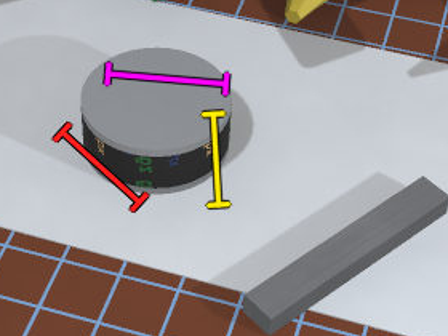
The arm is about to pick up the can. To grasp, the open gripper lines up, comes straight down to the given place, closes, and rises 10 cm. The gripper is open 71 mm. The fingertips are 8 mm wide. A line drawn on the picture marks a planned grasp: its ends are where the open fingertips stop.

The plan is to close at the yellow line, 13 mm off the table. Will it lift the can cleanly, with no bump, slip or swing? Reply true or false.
false
